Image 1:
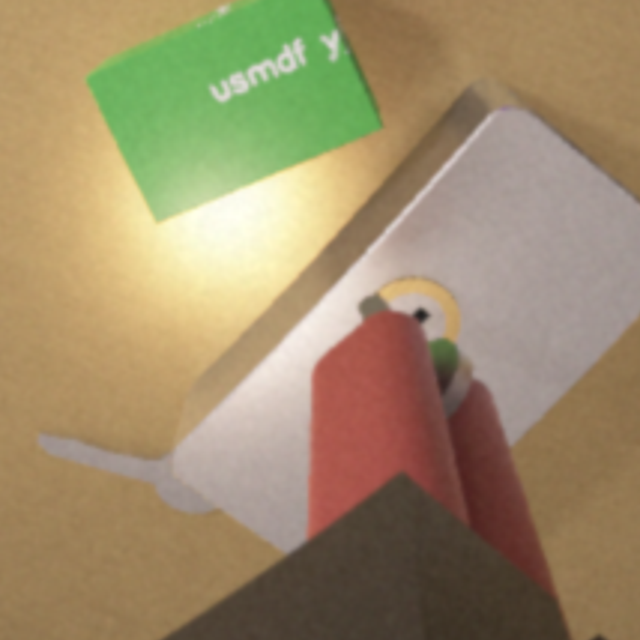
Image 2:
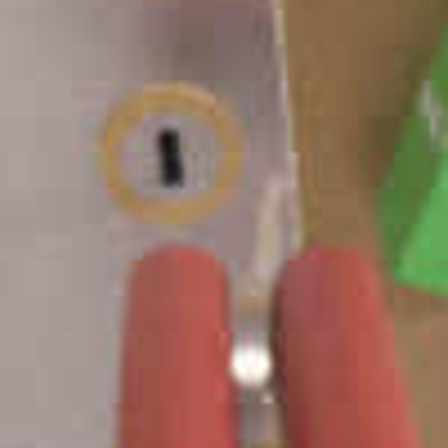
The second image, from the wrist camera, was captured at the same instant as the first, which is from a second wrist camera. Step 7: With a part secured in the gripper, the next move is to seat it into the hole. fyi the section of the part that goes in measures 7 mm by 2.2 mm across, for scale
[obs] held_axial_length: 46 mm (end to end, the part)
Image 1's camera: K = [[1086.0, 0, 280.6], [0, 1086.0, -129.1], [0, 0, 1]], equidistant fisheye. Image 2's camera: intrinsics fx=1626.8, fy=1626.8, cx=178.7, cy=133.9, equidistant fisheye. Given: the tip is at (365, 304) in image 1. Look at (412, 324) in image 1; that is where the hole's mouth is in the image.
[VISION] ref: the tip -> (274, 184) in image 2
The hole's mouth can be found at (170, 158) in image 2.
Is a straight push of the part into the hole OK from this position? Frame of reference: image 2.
No. Tilt the part's tail end 7 degrees to the right and 7 degrees nearer to the camera, pivoting on its tip. Twist it 6 degrees anticlockwise, as seen from its tail end. Shift the part 13 mm to the left. Then guide it straight in.
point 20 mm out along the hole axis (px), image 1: (420, 368)
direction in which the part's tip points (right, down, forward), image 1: [-0.14, 0.02, 0.99]
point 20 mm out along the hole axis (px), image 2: (169, 222)
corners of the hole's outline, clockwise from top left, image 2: (155, 131), (178, 129), (185, 185), (162, 187)
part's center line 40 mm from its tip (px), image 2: (251, 382)
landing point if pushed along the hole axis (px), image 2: (269, 152)
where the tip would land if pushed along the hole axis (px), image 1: (363, 283)
